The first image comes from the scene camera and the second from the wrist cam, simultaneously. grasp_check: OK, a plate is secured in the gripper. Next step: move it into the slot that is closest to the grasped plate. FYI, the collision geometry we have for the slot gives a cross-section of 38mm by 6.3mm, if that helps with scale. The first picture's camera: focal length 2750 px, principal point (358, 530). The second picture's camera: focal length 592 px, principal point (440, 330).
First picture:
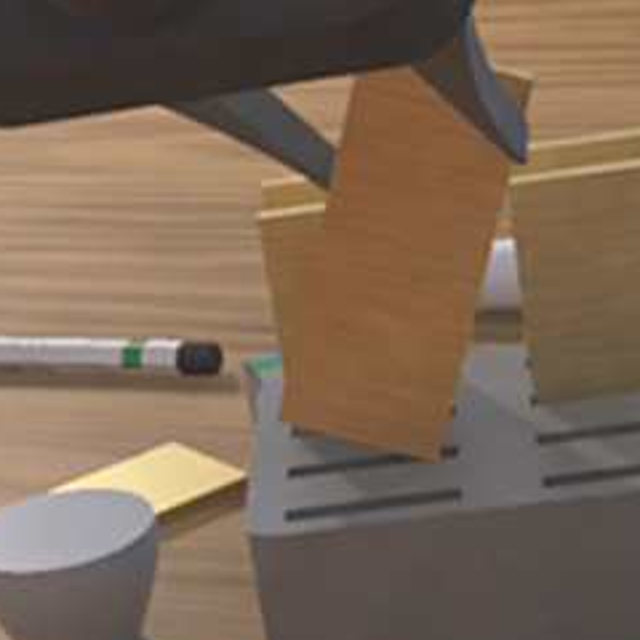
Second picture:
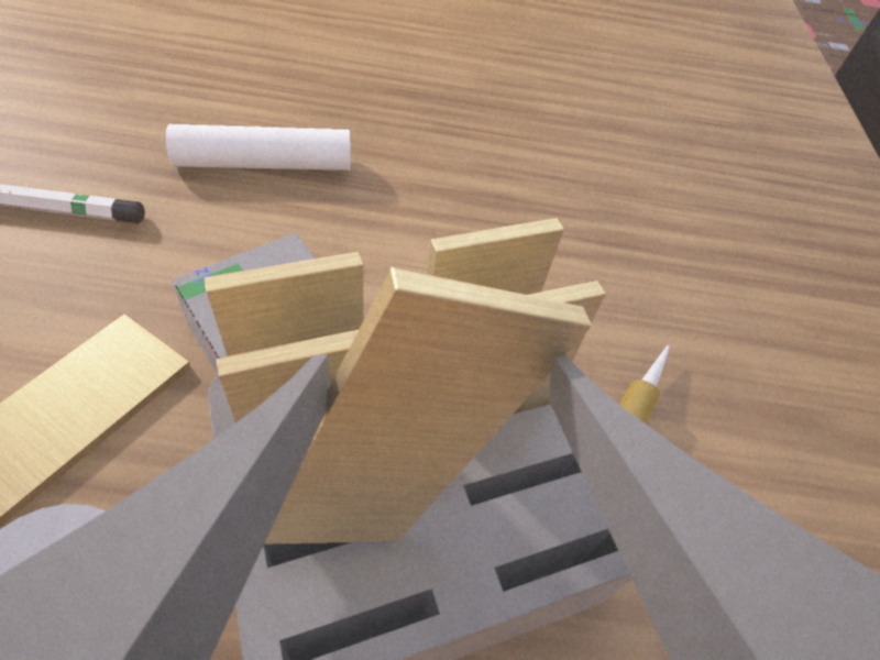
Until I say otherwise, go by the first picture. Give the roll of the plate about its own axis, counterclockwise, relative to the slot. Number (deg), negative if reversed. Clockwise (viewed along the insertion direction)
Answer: -9

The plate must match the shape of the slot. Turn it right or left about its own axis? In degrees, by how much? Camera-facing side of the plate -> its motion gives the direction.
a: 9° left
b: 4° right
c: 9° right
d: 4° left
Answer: c

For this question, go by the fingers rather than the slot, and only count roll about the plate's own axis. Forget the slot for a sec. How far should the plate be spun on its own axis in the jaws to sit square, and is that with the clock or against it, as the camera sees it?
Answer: 13 degrees with the clock

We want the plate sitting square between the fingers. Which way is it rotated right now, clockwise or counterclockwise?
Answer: Right now it's rotated counterclockwise, by 13°.

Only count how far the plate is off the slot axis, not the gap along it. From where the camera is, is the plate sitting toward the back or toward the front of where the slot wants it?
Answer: front

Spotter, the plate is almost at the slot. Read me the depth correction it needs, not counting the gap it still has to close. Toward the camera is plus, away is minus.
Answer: -1 mm

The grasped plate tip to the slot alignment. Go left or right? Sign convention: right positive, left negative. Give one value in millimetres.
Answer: 2

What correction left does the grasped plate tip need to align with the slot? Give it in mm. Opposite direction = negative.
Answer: -2

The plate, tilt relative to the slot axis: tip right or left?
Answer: left

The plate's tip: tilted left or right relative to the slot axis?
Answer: left

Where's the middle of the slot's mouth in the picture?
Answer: (372, 462)

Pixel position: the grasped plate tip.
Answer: (358, 438)

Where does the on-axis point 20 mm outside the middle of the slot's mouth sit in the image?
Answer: (359, 377)

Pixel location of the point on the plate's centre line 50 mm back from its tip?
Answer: (409, 223)

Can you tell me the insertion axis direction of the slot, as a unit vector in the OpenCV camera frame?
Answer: [0.14, 0.90, 0.41]

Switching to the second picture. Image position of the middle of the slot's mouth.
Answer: (339, 533)

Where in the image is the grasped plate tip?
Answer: (330, 534)

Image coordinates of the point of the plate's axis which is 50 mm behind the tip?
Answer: (408, 425)

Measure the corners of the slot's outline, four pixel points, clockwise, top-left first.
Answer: (263, 544), (405, 502), (411, 524), (267, 568)

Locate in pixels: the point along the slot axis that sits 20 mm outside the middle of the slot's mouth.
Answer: (336, 505)

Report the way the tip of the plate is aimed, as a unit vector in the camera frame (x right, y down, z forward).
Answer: [-0.42, 0.65, 0.63]

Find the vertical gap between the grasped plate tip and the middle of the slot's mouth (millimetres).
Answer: 7 mm

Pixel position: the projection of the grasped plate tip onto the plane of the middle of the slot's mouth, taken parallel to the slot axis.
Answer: (331, 542)

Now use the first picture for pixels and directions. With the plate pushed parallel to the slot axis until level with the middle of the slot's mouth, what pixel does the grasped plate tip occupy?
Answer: (362, 466)
